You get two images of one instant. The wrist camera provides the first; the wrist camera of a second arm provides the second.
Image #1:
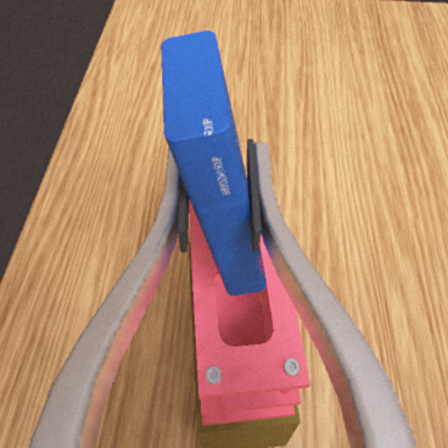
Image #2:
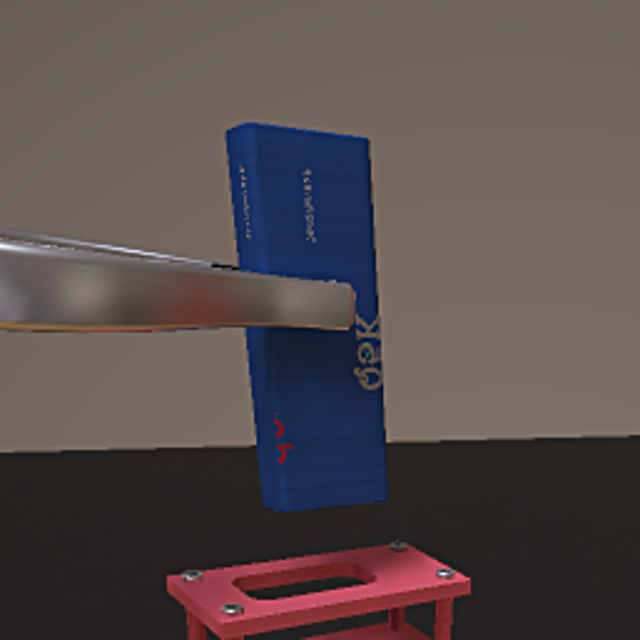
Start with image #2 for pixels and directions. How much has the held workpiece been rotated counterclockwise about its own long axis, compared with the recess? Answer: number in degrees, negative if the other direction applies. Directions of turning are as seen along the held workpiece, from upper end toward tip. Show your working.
Across its tip, its midline runs from [272, 510] to [378, 498]
Matched to the recess, that would run from [272, 510] to [378, 499]
So it's rolled about 1° counterclockwise
Answer: 1
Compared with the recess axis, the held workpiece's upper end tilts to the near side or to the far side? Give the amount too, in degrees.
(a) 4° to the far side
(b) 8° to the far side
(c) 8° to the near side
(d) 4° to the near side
b
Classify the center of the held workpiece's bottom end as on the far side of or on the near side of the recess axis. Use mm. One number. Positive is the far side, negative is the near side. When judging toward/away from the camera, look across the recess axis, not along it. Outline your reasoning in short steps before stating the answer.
Image #2: tip at [327, 504], recess at [306, 580]
Image #1: tip at [240, 246], recess at [241, 288]
Let g be the gap along the axis, d the offset away from image #2's camera, and s the offset to the right in image #2
s ≈ 6.2 mm
In image #2 it looks 21.1 mm out along the axis: 0.94 g + 0.34 d = 21.1
In image #1 it looks -1.4 mm across the axis (right is positive): -0.96 d + 0.26 s = -1.4
Solving: g = 21.3 mm, d = 3.1 mm
Answer: 3.1
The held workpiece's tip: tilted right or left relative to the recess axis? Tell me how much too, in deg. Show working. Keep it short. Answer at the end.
Tip at [327, 504]
50 mm back along its center line: [312, 309]
If it were straight, that would be at [325, 311]
The difference has a component of 12.9 px left
At about 3.92 px/mm, that's 12.9 / 3.92 = 3.3 mm
Its upper end leans asin(3.3 / 50) = 4° that way, so its tip points right
Answer: Right, 4°
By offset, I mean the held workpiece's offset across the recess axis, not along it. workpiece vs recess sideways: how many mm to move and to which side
6.2 mm, left
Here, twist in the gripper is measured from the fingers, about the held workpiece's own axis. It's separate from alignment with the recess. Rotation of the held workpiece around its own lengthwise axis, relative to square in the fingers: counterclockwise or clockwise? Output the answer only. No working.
Counterclockwise
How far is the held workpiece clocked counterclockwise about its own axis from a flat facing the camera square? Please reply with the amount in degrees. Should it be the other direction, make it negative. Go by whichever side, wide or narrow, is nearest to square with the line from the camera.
28
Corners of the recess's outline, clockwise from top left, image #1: [210, 242], [259, 237], [276, 342], [220, 348]
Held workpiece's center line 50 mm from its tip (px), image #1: [218, 171]
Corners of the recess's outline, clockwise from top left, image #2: [225, 578], [350, 560], [385, 581], [256, 602]
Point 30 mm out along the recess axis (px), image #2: [304, 475]
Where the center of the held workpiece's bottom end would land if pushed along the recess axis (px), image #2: [328, 576]
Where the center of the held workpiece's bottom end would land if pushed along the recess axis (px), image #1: [239, 271]
